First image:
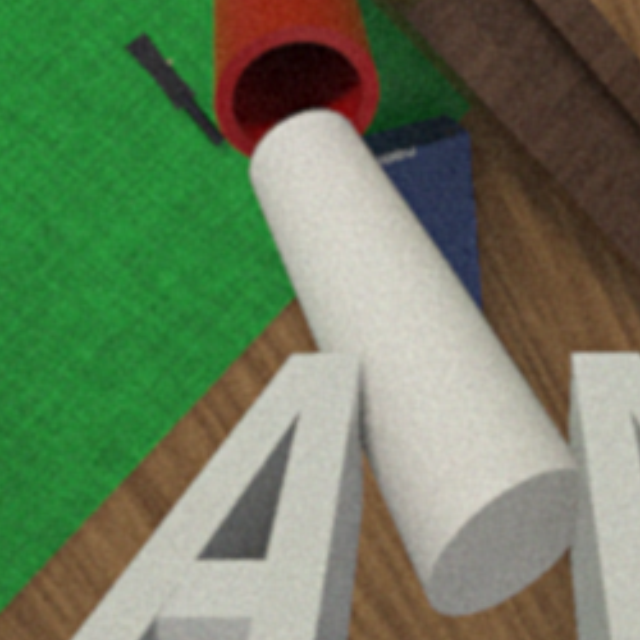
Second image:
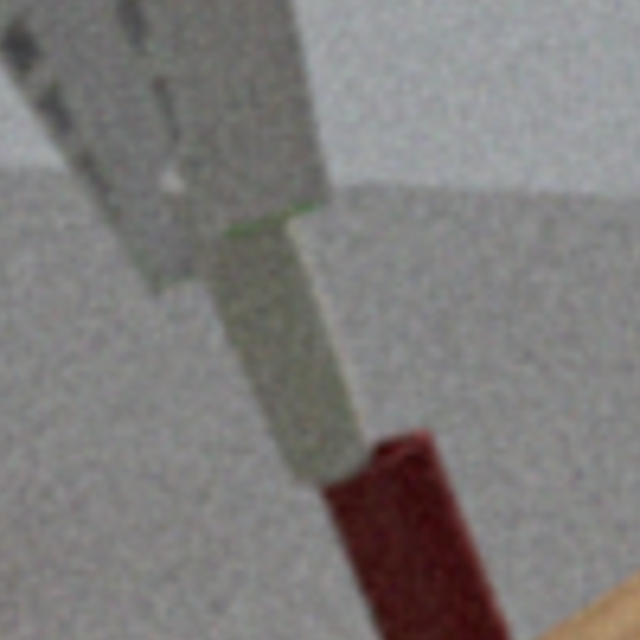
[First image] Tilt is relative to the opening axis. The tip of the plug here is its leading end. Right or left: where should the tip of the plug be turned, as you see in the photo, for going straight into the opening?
right
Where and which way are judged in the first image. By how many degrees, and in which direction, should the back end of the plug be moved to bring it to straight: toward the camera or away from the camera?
8°, toward the camera
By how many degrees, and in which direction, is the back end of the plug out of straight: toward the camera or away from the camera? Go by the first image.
8°, away from the camera
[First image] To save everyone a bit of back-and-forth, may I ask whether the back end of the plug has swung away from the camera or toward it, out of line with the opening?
Away
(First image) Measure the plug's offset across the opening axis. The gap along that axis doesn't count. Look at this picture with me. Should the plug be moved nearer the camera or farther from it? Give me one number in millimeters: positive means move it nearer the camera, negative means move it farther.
+5.3 mm
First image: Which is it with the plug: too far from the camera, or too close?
Too far from the camera, 5.3 mm.
